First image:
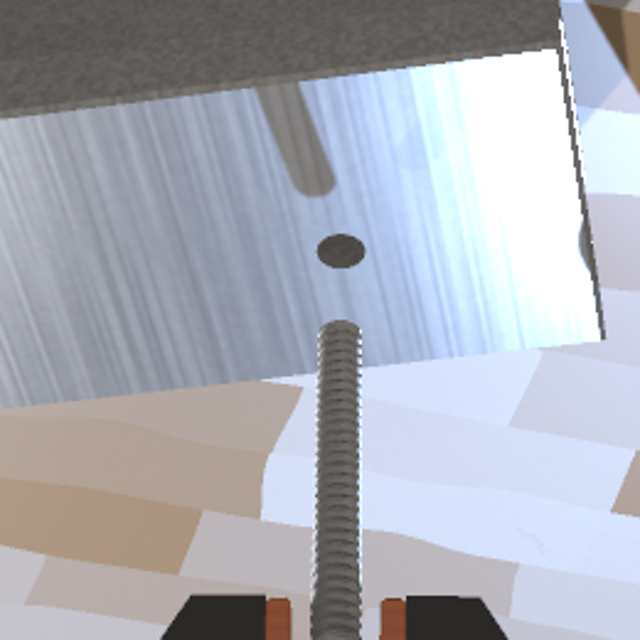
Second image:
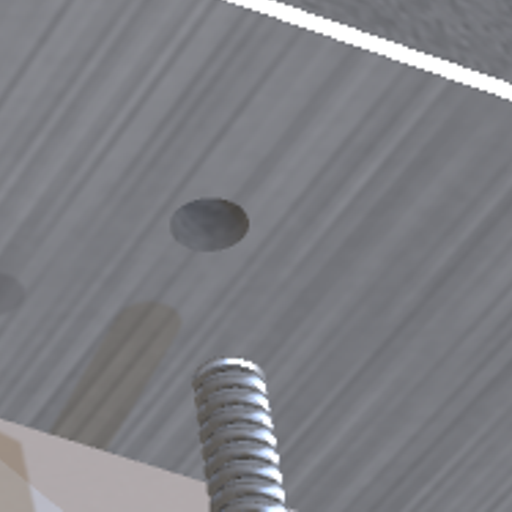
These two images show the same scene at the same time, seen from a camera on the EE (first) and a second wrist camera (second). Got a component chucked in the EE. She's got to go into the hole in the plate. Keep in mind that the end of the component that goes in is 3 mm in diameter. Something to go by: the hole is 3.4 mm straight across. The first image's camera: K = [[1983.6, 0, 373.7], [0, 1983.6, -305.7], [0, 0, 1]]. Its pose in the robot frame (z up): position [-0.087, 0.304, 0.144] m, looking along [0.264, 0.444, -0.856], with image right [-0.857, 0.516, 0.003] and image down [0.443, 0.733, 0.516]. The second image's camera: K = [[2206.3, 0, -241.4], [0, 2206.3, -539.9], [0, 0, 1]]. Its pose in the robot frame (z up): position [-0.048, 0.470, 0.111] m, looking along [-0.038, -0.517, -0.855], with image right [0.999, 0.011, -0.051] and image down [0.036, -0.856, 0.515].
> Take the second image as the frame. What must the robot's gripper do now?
It's lined up and straight, so guide it straight in.
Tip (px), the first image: (340, 333)
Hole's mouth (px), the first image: (341, 251)
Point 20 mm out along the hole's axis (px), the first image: (337, 500)
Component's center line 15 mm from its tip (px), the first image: (337, 532)
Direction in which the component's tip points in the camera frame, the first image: [0.00, -0.52, 0.86]
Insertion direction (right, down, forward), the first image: [0.00, -0.52, 0.86]
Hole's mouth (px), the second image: (209, 225)
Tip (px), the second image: (228, 376)
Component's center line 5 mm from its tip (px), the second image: (245, 490)
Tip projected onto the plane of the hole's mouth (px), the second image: (206, 227)
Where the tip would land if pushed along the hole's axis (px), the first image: (341, 249)
